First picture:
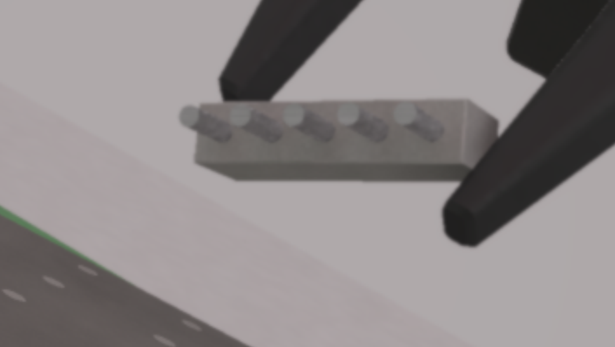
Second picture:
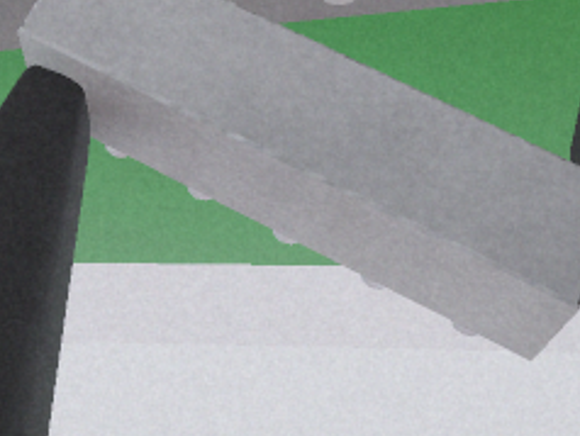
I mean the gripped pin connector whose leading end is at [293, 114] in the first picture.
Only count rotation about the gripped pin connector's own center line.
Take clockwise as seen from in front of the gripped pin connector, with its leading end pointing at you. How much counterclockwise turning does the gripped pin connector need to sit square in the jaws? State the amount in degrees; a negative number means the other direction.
-26
